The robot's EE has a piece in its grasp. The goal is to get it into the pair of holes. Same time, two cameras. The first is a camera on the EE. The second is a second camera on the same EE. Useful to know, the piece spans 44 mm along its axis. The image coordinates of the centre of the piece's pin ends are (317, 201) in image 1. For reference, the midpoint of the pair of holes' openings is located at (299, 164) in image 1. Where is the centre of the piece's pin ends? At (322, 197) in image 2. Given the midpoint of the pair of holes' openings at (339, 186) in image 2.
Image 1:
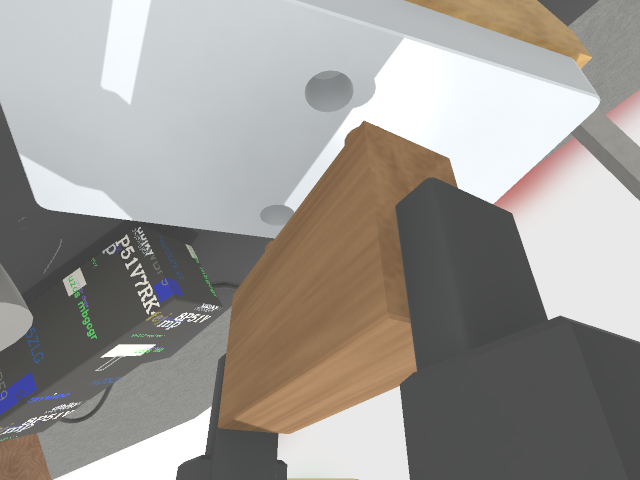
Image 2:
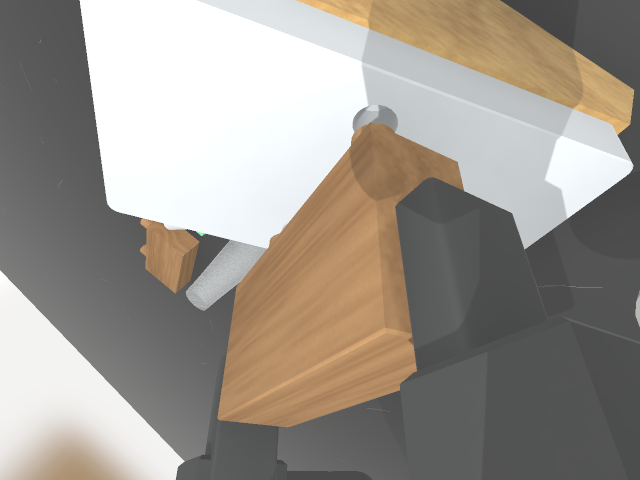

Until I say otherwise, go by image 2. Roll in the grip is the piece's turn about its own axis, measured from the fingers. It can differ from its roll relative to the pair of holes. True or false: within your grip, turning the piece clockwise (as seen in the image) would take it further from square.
False
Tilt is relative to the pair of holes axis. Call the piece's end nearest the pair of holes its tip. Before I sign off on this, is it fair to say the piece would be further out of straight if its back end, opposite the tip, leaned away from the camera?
Yes
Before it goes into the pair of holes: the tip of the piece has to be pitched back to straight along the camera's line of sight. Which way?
Away from the lens
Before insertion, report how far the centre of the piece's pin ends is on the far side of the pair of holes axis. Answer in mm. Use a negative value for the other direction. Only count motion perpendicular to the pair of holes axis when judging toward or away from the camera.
-4.3
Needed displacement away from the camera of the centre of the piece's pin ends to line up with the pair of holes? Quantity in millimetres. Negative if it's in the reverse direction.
4.3
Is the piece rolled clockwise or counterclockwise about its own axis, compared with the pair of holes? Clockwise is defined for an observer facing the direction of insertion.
Clockwise
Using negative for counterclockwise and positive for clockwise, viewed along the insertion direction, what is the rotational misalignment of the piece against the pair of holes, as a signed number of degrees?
+9°
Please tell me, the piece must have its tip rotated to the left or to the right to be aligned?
To the right.
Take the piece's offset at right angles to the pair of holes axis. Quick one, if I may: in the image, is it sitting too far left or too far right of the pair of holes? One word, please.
left
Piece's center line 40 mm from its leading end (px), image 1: (320, 371)
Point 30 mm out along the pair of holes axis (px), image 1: (305, 276)
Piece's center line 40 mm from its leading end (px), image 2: (319, 372)
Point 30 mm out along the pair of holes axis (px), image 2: (333, 291)
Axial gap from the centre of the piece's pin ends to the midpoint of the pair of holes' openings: 8.0 mm
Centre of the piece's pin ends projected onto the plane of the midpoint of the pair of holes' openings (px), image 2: (324, 173)
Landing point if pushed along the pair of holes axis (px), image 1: (315, 176)
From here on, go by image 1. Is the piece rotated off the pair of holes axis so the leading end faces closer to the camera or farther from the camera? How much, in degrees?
Farther, 3°
